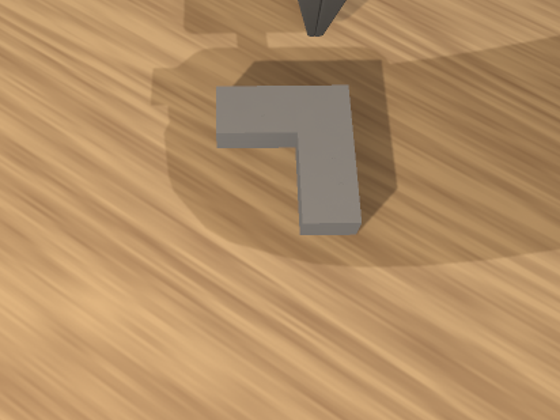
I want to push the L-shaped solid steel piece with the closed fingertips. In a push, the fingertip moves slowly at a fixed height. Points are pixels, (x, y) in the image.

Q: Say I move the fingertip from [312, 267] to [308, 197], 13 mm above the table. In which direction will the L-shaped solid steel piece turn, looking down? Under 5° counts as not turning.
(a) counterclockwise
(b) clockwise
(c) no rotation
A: c
